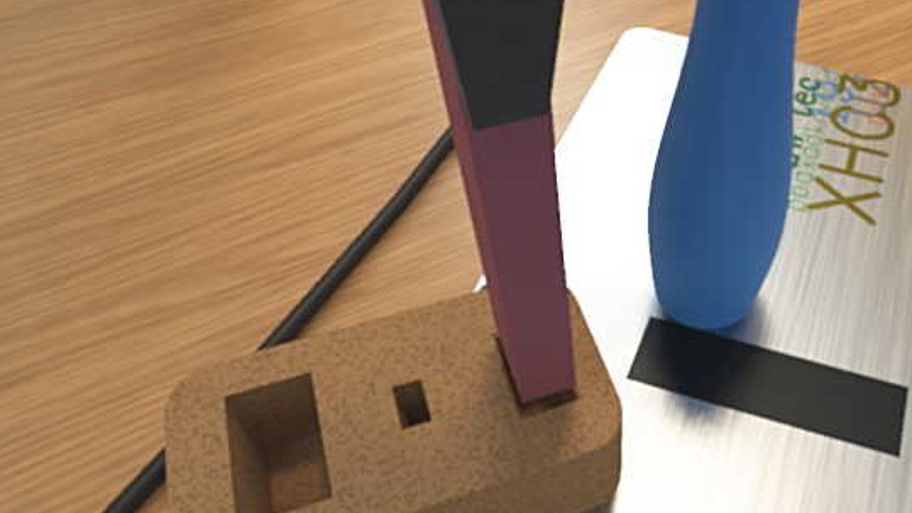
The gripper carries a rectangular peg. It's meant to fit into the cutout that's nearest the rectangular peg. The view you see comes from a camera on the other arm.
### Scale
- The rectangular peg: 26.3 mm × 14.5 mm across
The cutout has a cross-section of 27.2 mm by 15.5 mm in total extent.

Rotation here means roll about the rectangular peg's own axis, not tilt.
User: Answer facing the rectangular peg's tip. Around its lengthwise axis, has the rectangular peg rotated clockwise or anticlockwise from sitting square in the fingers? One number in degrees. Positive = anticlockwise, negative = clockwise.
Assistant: 0
